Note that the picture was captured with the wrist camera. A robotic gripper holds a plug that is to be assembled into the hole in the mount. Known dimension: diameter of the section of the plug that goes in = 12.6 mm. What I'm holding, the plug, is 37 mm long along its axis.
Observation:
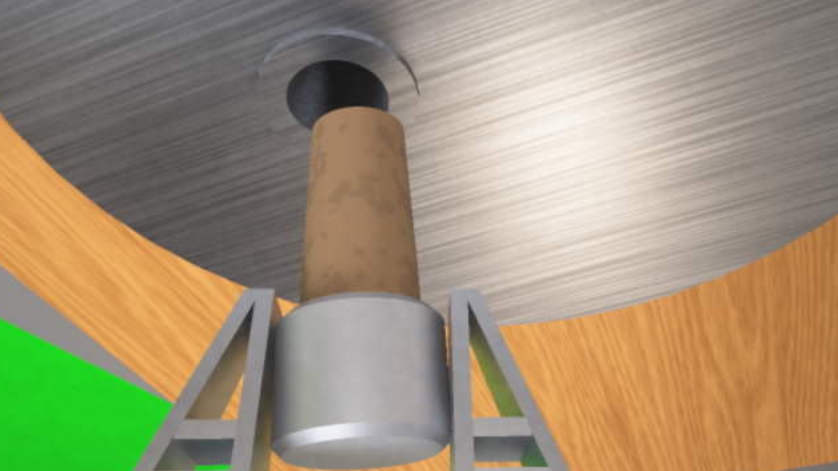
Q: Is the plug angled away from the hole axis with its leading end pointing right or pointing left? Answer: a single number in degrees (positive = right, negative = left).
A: -5
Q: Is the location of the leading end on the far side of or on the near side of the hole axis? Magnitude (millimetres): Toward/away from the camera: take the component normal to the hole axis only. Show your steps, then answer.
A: Leading end at (358, 133), hole at (337, 100)
Gap along the axis ≈ 9.0 mm
Pushed straight in, it lands at (362, 86)
Its miss has a component of 17.4 px to the near side
Scale that way ≈ 5.92 px/mm
Offset = 17.4 / 5.92 = 2.9 mm
So: near side, 2.9 mm
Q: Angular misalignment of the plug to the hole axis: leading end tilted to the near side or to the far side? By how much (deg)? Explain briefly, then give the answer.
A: Leading end at (358, 133)
30 mm back along its center line: (361, 379)
If it were straight, that would be at (341, 348)
The difference has a component of 37.6 px to the far side
At about 5.39 px/mm, that's 37.6 / 5.39 = 7.0 mm
Its back end leans asin(7.0 / 30) = 13° that way, so its leading end points to the near side
So: near side, 13°
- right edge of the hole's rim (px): (388, 106)
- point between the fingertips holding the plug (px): (364, 304)
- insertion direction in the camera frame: [-0.03, -0.72, 0.70]
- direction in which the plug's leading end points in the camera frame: [-0.07, -0.86, 0.50]
